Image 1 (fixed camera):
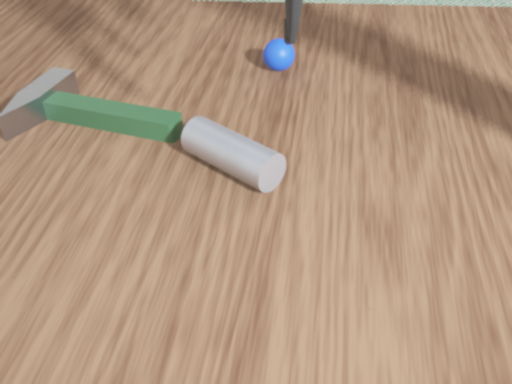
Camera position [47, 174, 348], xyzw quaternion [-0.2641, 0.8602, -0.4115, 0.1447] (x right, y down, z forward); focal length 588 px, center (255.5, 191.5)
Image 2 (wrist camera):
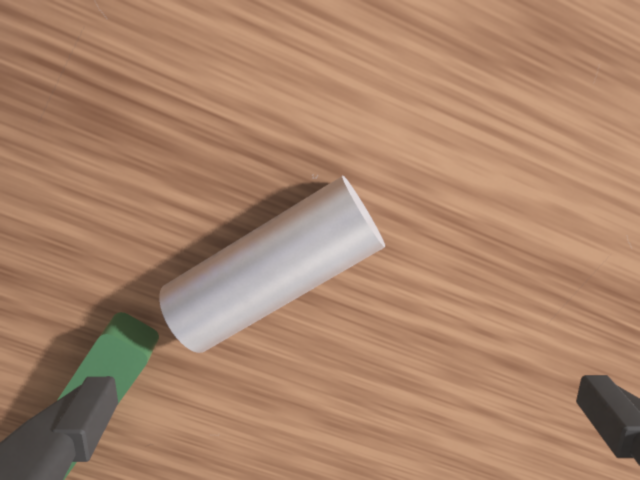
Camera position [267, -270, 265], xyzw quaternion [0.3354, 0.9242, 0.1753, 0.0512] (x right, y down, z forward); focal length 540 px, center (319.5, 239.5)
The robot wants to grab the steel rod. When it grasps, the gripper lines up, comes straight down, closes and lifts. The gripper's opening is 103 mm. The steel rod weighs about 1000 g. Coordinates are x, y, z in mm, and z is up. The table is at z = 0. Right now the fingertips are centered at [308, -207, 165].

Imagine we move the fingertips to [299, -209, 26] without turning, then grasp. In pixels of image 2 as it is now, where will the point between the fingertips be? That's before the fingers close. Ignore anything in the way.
[339, 190]

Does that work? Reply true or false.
false
